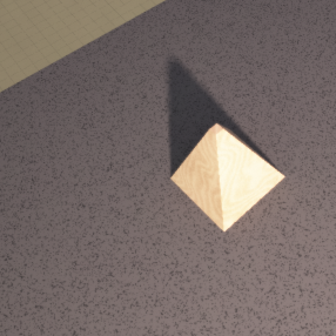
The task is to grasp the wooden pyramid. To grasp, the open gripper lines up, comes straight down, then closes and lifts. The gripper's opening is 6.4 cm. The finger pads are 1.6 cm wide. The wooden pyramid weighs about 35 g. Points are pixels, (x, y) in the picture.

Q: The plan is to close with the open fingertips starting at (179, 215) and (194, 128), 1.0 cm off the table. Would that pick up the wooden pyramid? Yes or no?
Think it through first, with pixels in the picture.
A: Way in: clear.
The fingers overlap it by 2.3 cm from their tips.
They meet a corner or a slope.
That's too steep for friction to hold.
Answer: No
